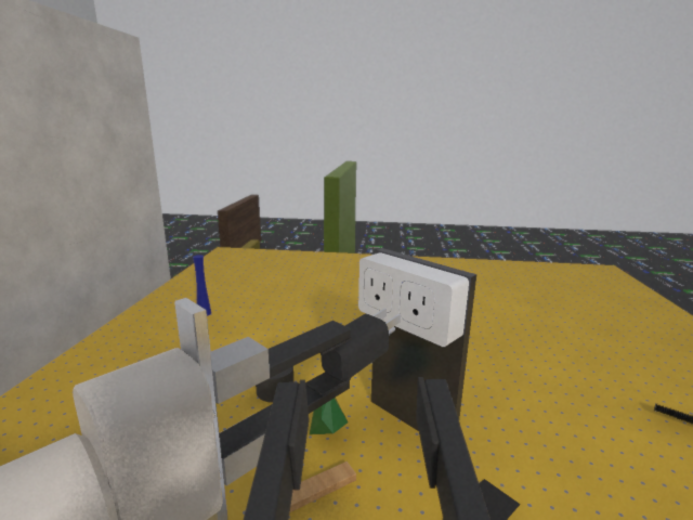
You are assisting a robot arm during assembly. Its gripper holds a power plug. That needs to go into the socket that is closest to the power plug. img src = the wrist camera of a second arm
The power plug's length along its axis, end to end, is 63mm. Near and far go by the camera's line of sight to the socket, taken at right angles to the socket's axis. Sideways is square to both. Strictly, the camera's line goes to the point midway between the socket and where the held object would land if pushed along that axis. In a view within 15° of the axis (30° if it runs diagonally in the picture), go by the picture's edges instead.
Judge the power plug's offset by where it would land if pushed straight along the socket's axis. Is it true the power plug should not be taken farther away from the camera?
Yes

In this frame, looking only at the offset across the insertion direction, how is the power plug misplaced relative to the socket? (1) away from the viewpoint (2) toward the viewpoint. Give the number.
1

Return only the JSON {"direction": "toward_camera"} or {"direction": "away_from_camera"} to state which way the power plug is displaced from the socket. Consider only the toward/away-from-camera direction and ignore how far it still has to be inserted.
{"direction": "away_from_camera"}

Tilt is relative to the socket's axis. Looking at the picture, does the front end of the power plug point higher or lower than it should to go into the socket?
higher

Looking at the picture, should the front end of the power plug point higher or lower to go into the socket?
lower

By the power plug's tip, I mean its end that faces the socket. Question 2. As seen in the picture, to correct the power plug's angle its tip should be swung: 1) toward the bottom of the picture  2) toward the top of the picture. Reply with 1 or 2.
1

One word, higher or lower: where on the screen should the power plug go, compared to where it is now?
higher
